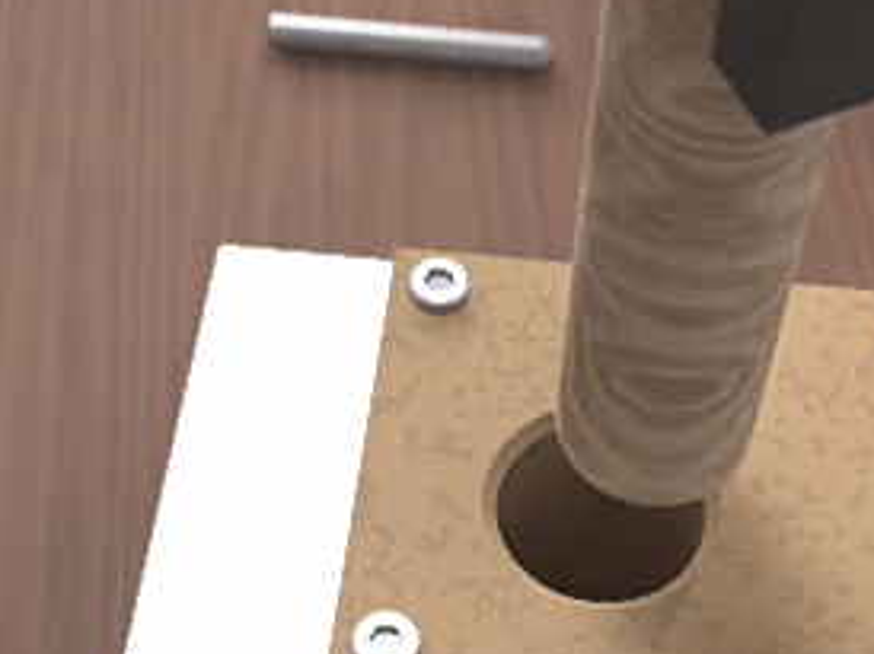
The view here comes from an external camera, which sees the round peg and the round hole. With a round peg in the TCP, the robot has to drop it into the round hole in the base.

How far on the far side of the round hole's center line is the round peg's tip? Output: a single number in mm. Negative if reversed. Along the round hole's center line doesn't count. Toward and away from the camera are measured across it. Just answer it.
2.6

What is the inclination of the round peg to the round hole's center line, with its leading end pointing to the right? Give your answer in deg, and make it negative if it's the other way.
-1

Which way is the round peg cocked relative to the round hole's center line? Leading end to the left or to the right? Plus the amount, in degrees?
left, 1°

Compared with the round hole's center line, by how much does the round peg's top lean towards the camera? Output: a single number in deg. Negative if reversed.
2

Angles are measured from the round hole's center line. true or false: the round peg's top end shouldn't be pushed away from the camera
false

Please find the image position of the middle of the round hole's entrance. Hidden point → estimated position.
[601, 503]

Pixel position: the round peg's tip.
[653, 419]

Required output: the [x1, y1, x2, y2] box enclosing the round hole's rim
[496, 415, 706, 596]

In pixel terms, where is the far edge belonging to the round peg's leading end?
[663, 338]

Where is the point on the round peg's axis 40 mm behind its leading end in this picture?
[702, 163]

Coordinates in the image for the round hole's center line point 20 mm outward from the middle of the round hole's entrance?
[614, 389]

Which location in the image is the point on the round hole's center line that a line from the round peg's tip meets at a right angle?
[608, 436]

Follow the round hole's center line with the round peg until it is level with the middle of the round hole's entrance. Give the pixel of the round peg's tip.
[644, 486]

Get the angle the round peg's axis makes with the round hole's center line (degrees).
3°
